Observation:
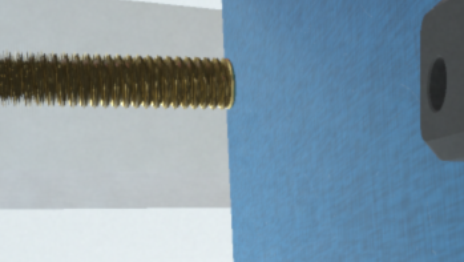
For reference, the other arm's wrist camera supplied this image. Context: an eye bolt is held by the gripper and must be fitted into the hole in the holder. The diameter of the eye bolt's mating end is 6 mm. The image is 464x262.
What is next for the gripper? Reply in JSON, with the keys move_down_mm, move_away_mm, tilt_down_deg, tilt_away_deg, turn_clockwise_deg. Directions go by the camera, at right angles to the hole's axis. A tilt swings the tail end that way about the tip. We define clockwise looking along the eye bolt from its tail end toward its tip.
{"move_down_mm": -2.2, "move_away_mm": -1.3, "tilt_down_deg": -4, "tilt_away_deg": 6, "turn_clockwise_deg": 0}

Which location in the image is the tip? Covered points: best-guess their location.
[229, 83]

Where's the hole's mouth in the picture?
[436, 84]

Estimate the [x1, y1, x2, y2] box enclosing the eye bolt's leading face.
[223, 58, 236, 109]

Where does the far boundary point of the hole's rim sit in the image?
[427, 83]

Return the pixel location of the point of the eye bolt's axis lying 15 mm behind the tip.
[75, 80]

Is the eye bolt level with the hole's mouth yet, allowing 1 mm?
No

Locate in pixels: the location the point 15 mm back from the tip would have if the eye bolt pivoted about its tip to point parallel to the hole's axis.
[73, 70]

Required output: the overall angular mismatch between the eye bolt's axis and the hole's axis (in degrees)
7°
